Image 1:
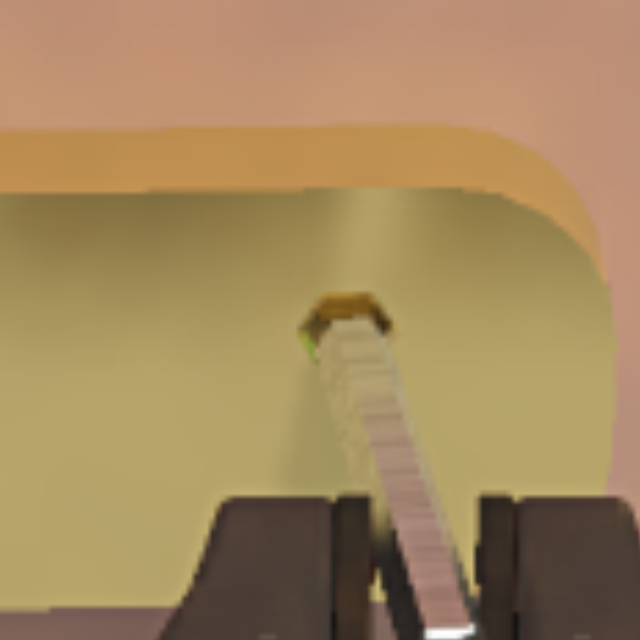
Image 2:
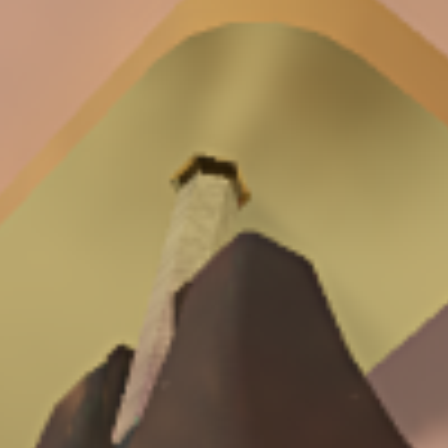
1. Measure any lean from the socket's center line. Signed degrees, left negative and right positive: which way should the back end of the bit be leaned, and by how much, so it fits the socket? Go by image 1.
-7°
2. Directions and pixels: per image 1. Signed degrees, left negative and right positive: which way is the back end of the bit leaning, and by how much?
+7°
